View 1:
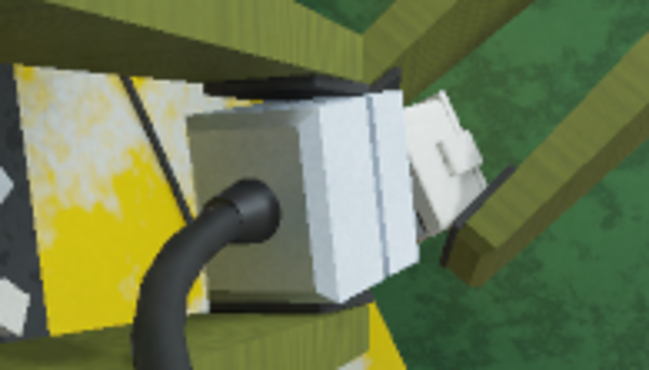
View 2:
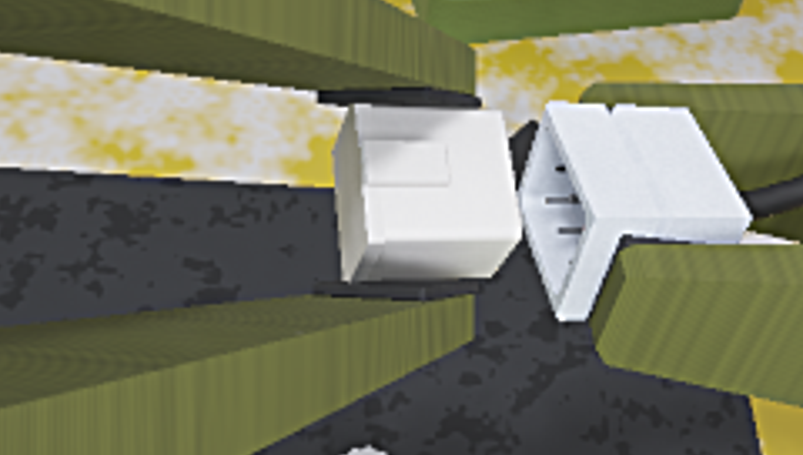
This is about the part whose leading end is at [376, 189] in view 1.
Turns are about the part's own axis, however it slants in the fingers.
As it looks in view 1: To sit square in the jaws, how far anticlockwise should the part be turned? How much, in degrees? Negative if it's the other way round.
27
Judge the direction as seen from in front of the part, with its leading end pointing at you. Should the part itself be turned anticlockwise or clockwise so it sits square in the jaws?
Anticlockwise
